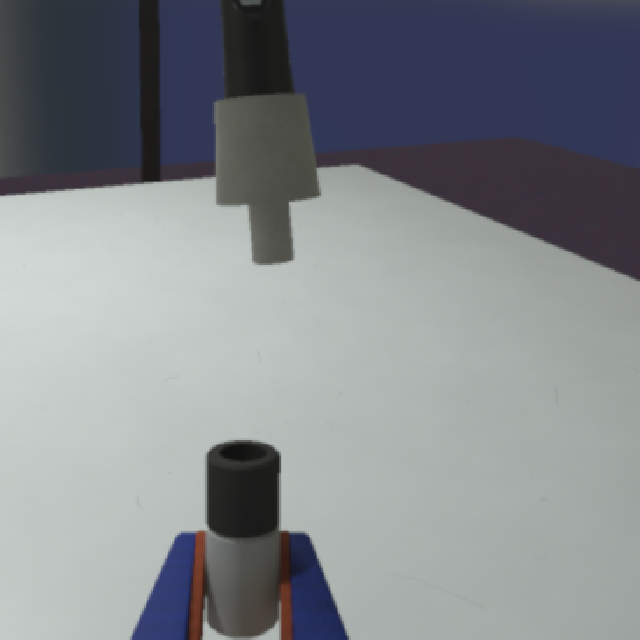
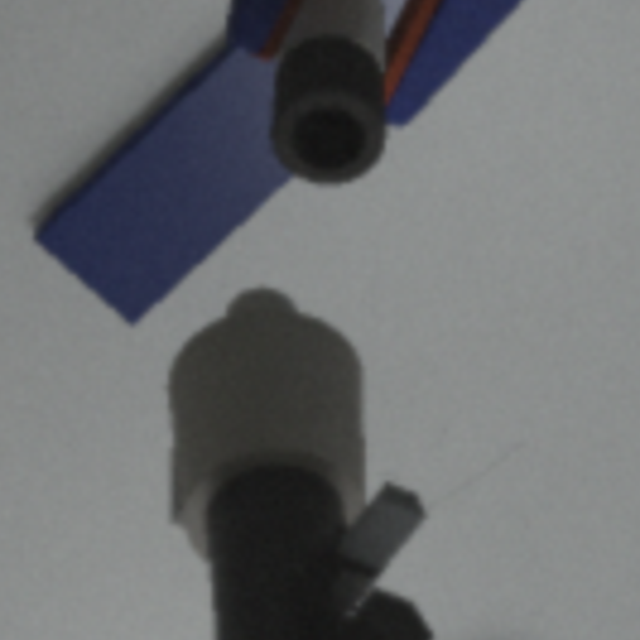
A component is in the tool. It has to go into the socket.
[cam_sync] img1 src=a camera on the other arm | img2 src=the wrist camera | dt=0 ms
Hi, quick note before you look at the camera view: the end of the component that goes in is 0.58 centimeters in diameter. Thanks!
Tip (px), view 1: (273, 261)
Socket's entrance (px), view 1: (243, 452)
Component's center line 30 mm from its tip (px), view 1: (255, 45)
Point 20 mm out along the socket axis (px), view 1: (243, 310)
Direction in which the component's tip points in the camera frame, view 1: [0.08, 0.99, 0.08]
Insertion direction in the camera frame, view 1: [-0.01, 1.00, 0.05]
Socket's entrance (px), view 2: (328, 138)
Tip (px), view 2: (261, 315)
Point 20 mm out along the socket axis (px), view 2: (323, 268)
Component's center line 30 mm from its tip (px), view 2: (280, 593)
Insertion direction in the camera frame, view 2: [-0.02, -0.53, 0.85]
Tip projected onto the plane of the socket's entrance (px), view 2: (274, 138)
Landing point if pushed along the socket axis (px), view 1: (272, 446)
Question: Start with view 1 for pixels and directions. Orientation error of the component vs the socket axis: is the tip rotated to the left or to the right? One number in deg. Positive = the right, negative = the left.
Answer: 5
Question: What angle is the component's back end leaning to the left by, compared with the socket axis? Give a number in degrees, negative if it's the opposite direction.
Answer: 5
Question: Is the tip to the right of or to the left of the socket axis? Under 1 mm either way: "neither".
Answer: Right
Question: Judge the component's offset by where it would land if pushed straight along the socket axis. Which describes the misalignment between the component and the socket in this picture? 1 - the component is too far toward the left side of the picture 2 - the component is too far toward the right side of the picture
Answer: 2
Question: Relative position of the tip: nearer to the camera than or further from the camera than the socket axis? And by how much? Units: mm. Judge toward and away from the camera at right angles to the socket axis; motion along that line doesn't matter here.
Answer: Further, 2.4 mm
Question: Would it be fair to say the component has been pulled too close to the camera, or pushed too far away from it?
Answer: pushed
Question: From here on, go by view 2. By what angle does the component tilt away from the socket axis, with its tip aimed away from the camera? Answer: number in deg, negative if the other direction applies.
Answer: -1
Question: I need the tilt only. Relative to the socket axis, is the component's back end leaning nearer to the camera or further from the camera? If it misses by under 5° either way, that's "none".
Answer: none
